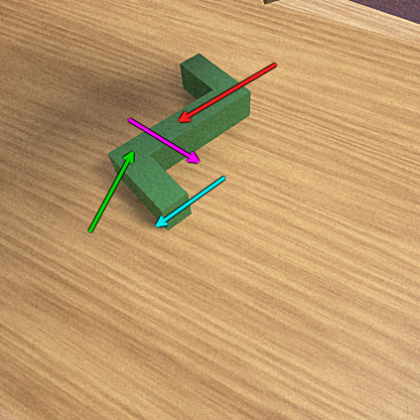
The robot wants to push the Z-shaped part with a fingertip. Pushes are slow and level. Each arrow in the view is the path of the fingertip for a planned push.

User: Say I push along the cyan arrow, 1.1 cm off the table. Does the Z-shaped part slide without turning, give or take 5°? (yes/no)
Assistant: no
